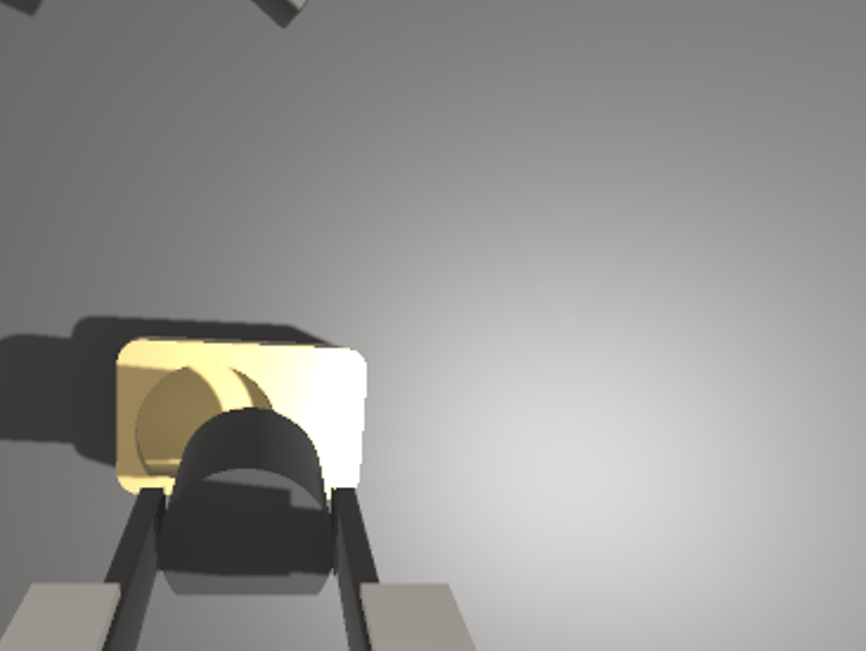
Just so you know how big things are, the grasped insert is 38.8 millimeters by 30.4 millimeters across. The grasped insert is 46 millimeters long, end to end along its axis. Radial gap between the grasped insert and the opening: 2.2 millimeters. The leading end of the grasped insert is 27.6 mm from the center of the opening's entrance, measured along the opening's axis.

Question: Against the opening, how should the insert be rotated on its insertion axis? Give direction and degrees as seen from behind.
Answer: Clockwise 3°
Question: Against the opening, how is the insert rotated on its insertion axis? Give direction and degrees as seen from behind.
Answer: Anticlockwise 3°
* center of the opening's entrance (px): (207, 435)
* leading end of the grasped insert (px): (250, 475)
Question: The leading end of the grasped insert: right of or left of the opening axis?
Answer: right
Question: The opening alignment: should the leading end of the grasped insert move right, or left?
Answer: left
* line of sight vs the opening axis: 9°
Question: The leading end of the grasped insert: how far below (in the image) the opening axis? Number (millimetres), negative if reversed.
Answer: 6.8
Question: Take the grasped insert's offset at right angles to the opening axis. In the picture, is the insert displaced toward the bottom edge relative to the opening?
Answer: Yes
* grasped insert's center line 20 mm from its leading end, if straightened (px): (257, 492)
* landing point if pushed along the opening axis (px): (242, 456)
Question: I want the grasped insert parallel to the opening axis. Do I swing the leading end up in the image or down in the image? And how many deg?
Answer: 9° down
